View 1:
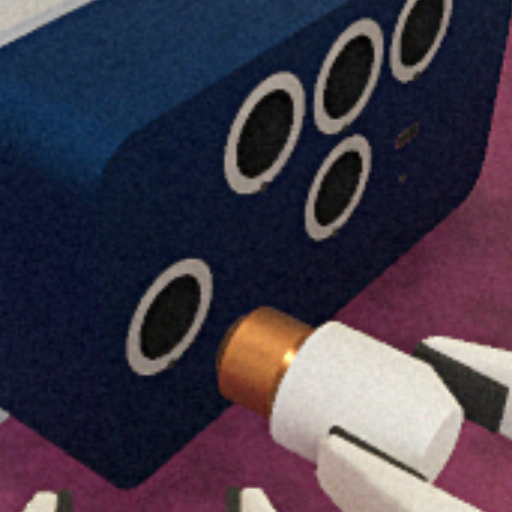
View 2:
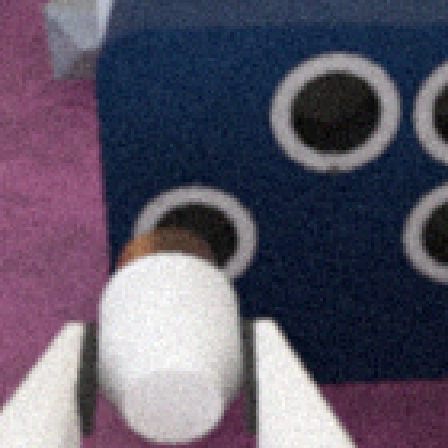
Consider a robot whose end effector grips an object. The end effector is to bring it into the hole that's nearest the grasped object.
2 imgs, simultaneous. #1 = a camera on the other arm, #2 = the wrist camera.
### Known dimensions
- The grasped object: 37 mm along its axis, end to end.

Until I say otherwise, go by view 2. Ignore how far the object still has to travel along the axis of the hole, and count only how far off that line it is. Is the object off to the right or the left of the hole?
It's off to the left.
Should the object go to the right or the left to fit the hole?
It should go to the right.
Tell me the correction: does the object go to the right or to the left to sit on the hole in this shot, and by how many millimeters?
To the right, 5 millimeters
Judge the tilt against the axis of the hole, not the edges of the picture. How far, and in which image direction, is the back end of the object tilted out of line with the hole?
3° to the right
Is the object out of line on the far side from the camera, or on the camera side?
On the camera side, 7 mm.
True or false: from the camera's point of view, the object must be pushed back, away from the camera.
True
